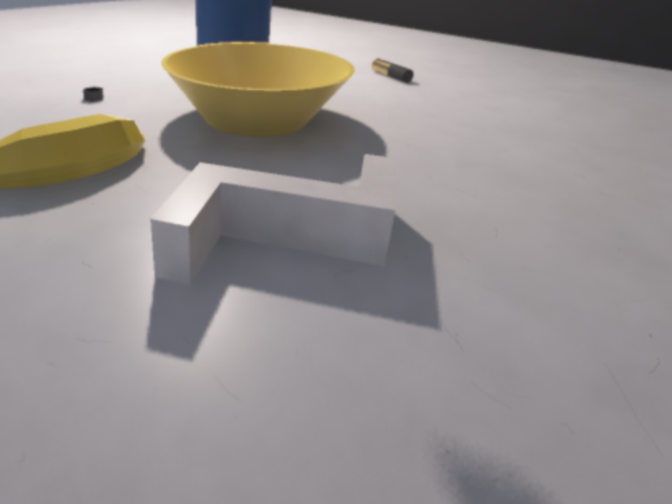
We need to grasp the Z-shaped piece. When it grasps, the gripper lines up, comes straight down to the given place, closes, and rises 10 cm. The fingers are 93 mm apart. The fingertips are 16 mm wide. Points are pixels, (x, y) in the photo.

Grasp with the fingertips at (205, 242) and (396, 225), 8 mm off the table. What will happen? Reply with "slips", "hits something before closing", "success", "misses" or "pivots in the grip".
hits something before closing
